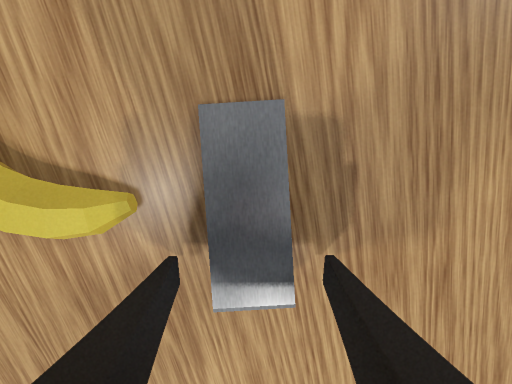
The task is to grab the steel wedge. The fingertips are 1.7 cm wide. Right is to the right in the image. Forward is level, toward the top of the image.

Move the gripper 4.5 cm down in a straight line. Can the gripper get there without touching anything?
No
